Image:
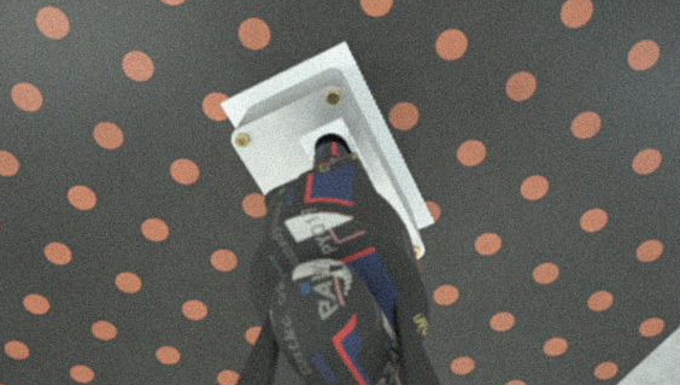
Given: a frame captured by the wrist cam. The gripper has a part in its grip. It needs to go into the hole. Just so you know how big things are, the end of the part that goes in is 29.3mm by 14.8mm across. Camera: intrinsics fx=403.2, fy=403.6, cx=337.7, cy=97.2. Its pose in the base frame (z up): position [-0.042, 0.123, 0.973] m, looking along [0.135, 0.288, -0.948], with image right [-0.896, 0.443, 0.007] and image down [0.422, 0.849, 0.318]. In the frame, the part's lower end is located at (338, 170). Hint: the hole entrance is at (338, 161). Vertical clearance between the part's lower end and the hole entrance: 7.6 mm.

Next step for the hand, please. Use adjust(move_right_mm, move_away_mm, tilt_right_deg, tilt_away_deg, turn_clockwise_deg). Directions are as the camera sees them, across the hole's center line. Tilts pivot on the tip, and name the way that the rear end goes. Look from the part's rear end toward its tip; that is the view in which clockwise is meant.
adjust(0.0, -0.1, 0, 0, 0)
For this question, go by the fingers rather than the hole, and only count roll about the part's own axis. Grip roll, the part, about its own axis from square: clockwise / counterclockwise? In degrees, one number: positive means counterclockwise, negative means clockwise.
26
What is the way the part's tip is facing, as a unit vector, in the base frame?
[0.00, 0.00, -1.00]
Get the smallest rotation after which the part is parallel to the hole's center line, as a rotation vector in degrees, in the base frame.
[0, 0, 0]
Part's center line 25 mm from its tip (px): (339, 202)
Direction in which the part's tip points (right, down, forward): [-0.01, -0.32, 0.95]
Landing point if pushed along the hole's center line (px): (338, 161)
